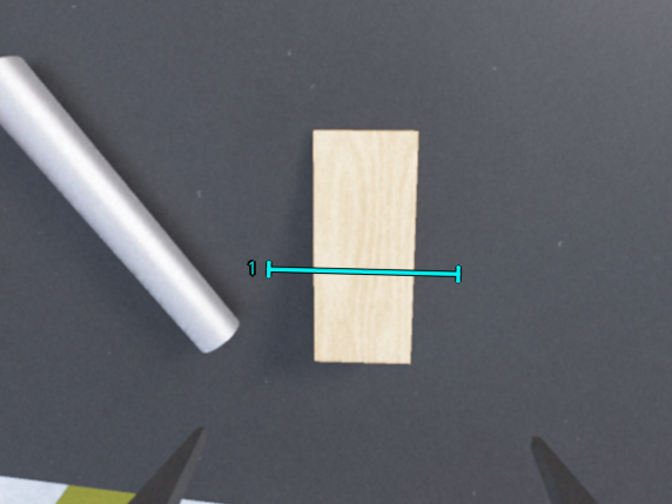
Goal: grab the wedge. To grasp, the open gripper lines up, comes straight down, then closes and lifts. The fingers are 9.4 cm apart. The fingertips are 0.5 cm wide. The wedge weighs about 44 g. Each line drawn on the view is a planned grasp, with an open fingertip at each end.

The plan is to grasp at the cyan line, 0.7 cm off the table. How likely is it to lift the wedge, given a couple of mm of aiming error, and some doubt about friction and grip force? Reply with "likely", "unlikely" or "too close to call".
likely
